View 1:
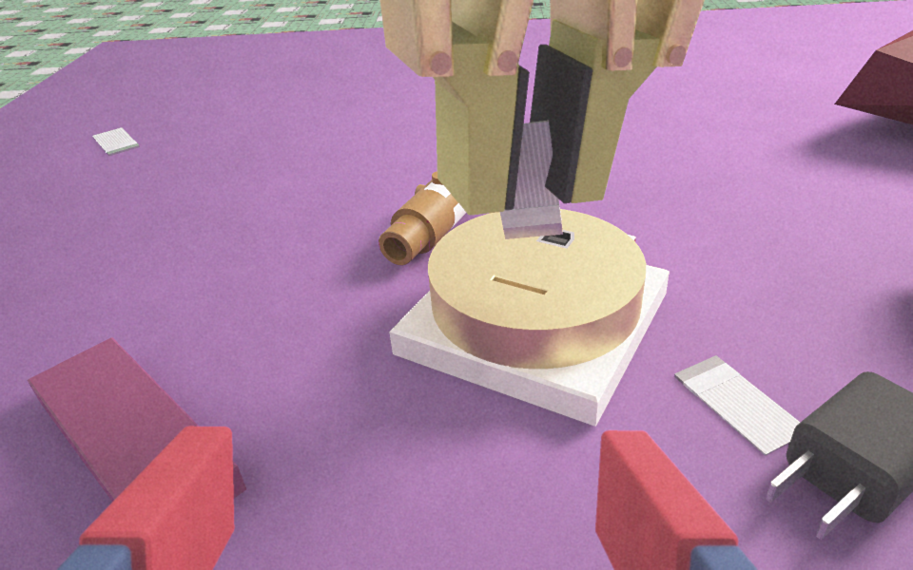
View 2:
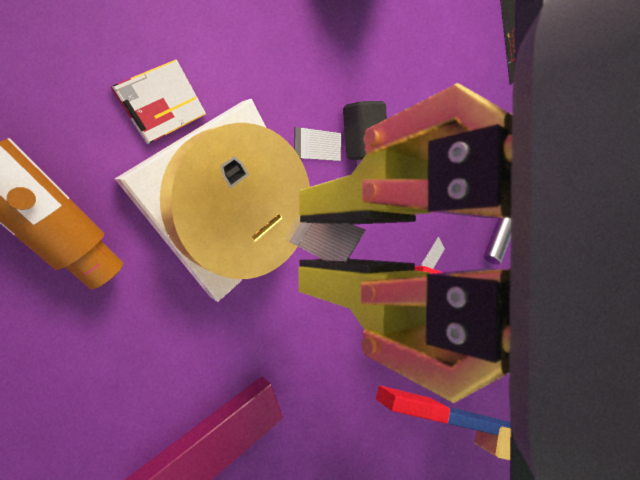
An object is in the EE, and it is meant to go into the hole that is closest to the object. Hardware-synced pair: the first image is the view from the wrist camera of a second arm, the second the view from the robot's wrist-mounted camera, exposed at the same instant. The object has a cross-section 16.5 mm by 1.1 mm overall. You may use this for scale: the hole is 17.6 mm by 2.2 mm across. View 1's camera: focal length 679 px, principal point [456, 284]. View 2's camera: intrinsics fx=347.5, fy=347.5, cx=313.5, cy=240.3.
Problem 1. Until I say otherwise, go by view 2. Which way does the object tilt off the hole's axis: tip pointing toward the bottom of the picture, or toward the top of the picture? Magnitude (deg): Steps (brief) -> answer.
Tip at [294, 222]
30 mm back along its center line: [343, 244]
If it were straight, that would be at [344, 231]
The difference has a component of 13.2 px toward the bottom of the picture
At about 2.75 px/mm, that's 13.2 / 2.75 = 4.8 mm
Its tail end leans asin(4.8 / 30) = 9° that way, so its tip points toward the top of the picture
Answer: 9 degrees up

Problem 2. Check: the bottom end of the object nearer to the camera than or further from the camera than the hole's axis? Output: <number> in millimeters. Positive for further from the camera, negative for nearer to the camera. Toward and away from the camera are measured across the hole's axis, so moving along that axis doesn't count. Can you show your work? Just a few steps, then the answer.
View 2: tip at [294, 222], hole at [267, 227]
View 1: tip at [533, 235], hole at [518, 284]
Let g be the gap along the axis, d the offset away from view 2's camera, and s the offset downward in view 2
s ≈ -4.0 mm
In view 2 it looks 11.0 mm out along the axis: 0.54 g + 0.84 d + 0.02 s = 11.0
In view 1 it looks 14.0 mm out along the axis: 0.81 g - 0.56 d - 0.18 s = 14.0
Solving: g = 17.7 mm, d = 1.8 mm
Answer: 1.8

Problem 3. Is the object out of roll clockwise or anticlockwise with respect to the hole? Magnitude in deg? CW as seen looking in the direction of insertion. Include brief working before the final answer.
Across its tip, its midline runs from [284, 239] to [305, 206]
Matched to the hole, that would run from [280, 234] to [308, 211]
So it's rolled about 23° anticlockwise
Answer: 23 degrees anticlockwise

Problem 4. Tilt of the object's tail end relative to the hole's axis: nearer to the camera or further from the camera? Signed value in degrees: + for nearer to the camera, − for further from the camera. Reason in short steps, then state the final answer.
Tip at [294, 222]
30 mm back along its center line: [343, 244]
If it were straight, that would be at [344, 231]
The difference has a component of 2.5 px further from the camera
At about 1.94 px/mm, that's 2.5 / 1.94 = 1.3 mm
Its tail end leans asin(1.3 / 30) = 2° that way, so its tip points nearer to the camera
Answer: -2

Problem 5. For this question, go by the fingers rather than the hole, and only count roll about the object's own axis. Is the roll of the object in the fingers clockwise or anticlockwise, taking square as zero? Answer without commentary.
clockwise
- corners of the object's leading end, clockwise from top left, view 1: [505, 237], [563, 231], [563, 234], [505, 239]
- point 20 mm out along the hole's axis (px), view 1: [518, 228]
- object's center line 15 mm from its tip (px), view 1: [526, 192]
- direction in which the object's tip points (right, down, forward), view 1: [0.20, 0.74, 0.64]
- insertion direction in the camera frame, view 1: [0.06, 0.81, 0.58]
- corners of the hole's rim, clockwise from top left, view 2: [252, 236], [279, 213], [281, 217], [254, 240]
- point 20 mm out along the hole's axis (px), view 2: [292, 232]
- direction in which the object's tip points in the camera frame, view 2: [-0.63, -0.30, 0.72]
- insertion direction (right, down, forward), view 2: [-0.64, -0.14, 0.76]
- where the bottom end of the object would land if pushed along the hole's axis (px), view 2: [272, 219]
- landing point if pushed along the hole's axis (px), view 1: [533, 285]
